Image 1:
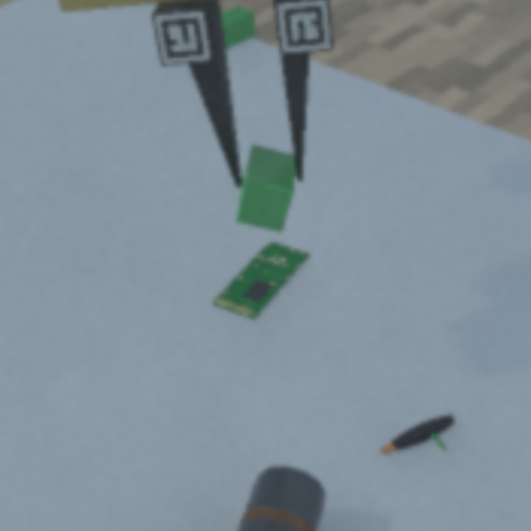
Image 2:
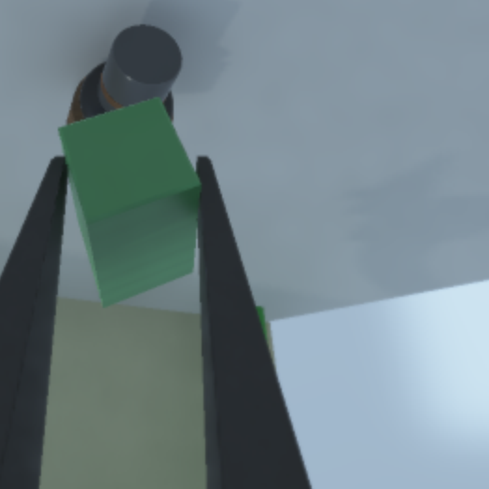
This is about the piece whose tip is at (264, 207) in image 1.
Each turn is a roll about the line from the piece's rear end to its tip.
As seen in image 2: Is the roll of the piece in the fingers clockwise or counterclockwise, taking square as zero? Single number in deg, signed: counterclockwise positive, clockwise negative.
21

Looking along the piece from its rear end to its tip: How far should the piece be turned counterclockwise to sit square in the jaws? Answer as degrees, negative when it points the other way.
-21

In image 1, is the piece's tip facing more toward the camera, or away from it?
Toward

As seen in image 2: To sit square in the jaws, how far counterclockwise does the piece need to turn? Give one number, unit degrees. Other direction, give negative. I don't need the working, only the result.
-21

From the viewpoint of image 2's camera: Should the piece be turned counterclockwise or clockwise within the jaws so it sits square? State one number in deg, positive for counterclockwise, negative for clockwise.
-21
